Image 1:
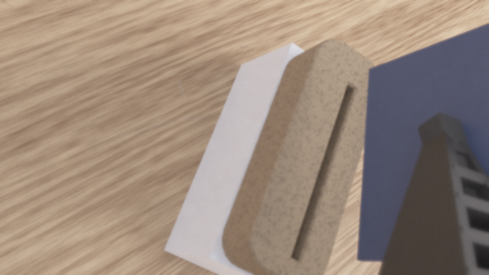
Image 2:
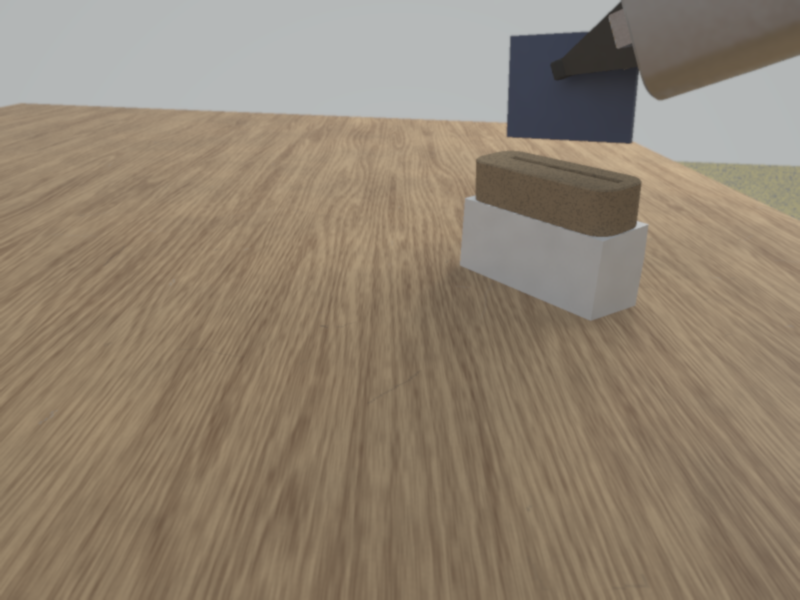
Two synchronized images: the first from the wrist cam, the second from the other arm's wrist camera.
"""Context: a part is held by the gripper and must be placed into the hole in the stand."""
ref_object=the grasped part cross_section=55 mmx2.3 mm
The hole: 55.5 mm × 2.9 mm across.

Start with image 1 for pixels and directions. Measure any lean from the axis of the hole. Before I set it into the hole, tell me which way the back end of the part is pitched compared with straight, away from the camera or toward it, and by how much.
Away from the camera by 7.3°

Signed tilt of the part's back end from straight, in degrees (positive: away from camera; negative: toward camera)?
+7.3°

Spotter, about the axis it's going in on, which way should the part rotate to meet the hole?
Clockwise

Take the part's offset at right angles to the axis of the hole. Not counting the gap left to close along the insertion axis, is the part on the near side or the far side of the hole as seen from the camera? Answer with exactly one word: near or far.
far

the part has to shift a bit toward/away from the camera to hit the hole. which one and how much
toward, 6 mm
